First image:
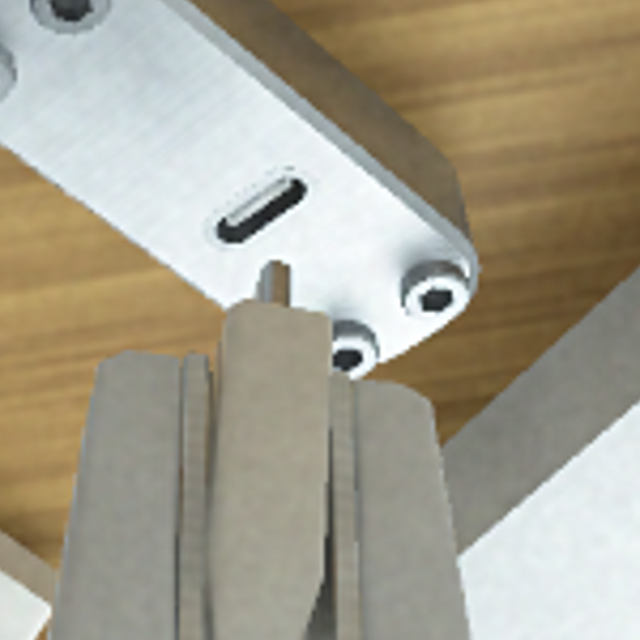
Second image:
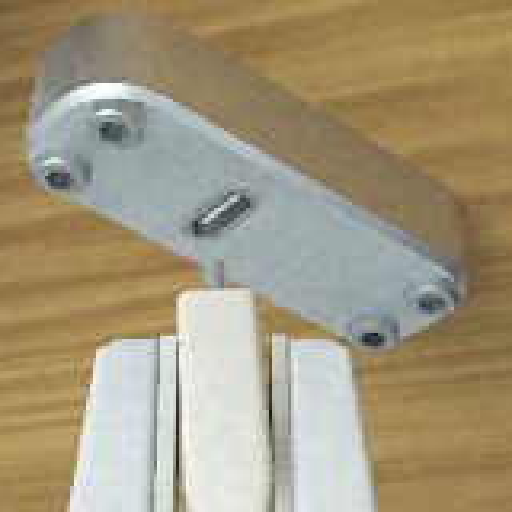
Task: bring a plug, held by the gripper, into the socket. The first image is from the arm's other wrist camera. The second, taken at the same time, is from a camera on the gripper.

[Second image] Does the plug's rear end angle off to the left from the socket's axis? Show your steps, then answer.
Tip at (214, 285)
20 mm back along its center line: (224, 440)
If it were straight, that would be at (198, 453)
The difference has a component of 24.0 px to the right
At about 10.41 px/mm, that's 24.0 / 10.41 = 2.3 mm
Its rear end leans asin(2.3 / 20) = 7° that way, so its tip points to the left
Final answer: no

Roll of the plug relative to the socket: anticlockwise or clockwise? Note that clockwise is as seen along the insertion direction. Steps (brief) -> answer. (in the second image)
Across its tip, its midline runs from (202, 285) to (225, 285)
Matched to the socket, that would run from (204, 280) to (223, 290)
So it's rolled about 38° anticlockwise
Final answer: anticlockwise

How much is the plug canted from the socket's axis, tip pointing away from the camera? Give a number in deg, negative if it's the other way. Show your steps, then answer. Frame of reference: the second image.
Tip at (214, 285)
20 mm back along its center line: (224, 440)
If it were straight, that would be at (198, 453)
The difference has a component of 12.7 px nearer to the camera
At about 5.13 px/mm, that's 12.7 / 5.13 = 2.5 mm
Its rear end leans asin(2.5 / 20) = 7° that way, so its tip points further from the camera
Final answer: 7
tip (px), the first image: (269, 291)
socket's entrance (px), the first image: (260, 210)
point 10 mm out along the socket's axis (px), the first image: (271, 296)
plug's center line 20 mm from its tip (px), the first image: (255, 504)
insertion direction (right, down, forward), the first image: [-0.09, -0.69, 0.72]
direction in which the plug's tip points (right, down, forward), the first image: [0.06, -0.75, 0.66]
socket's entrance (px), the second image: (219, 215)
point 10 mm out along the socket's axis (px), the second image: (212, 290)
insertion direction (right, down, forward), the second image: [0.07, -0.80, 0.60]
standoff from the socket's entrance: 9.4 mm
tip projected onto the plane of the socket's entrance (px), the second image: (220, 214)
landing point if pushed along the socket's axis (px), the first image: (259, 211)
